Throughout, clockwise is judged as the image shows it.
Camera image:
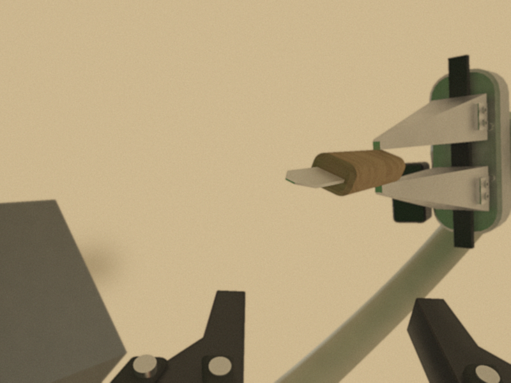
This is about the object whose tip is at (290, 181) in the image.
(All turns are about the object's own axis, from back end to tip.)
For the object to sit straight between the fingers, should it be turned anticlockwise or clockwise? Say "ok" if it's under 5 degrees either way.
Anticlockwise
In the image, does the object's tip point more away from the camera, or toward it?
Toward
